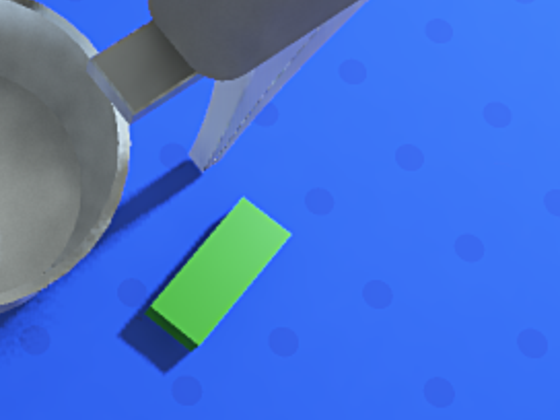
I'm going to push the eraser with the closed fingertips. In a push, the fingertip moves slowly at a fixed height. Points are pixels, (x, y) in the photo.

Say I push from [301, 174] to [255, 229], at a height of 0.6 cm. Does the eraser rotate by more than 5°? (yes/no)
no
